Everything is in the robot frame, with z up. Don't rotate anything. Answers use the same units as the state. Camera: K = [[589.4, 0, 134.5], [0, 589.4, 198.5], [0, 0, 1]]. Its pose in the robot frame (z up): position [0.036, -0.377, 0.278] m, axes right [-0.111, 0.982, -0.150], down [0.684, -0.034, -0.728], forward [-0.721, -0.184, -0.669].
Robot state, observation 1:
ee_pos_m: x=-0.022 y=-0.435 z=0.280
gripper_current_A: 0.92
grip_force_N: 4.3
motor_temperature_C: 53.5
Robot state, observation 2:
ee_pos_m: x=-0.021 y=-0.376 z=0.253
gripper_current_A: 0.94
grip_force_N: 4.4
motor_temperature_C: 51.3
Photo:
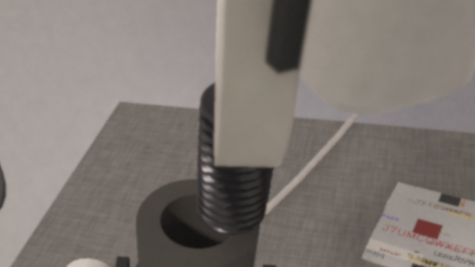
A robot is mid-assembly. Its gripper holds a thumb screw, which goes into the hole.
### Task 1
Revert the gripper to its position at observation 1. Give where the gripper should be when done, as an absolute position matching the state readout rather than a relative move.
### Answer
x=-0.022 y=-0.435 z=0.280
